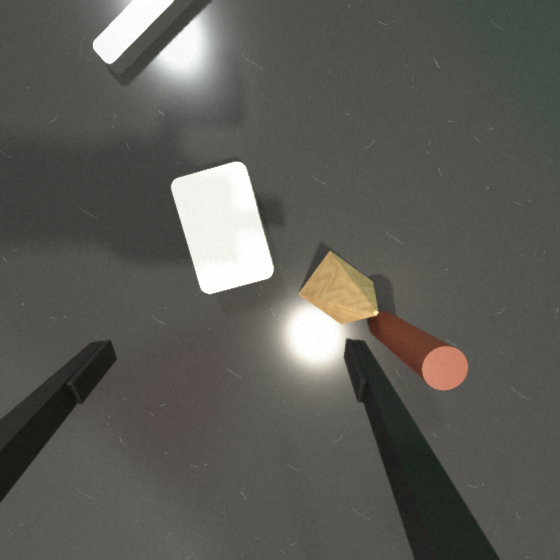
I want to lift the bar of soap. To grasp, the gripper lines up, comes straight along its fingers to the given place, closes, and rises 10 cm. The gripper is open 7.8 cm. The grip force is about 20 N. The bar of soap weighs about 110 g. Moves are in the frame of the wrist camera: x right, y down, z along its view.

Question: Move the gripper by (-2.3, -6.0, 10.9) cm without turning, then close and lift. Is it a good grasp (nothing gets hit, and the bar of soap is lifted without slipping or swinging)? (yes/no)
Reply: no

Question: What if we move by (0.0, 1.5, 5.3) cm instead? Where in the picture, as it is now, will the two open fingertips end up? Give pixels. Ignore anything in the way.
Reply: (175, 351) and (320, 350)

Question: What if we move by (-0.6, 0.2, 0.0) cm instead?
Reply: (96, 356) and (326, 355)

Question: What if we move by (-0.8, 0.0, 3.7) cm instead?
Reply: (145, 329) and (308, 328)

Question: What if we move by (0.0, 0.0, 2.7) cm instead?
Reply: (152, 333) and (329, 332)
